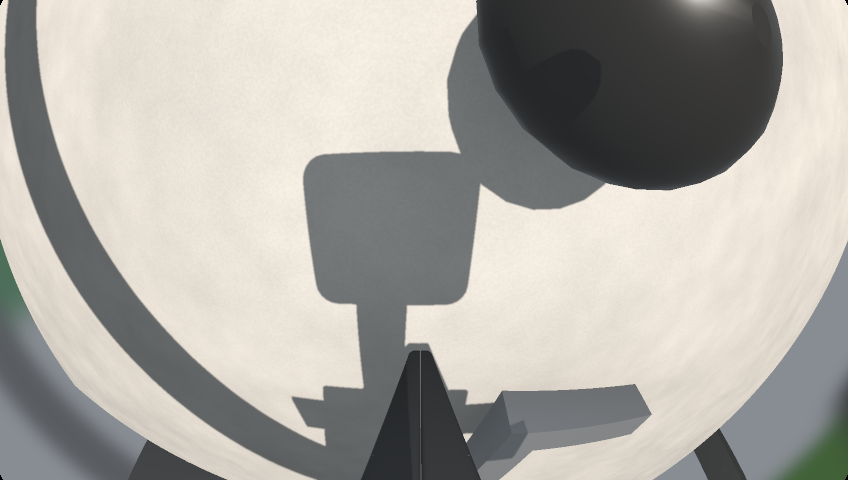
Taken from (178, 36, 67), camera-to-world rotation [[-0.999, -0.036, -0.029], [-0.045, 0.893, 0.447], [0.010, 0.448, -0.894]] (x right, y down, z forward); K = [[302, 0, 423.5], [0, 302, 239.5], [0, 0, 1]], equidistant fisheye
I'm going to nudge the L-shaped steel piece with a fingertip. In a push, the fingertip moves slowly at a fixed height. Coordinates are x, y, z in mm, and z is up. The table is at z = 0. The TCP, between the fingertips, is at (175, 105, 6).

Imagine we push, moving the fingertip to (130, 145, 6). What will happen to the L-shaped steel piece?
It slides along with almost no turn.

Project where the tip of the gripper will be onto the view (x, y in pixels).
(529, 414)

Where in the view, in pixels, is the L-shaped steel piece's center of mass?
(547, 430)

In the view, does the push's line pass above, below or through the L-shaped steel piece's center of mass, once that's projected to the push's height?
Through it
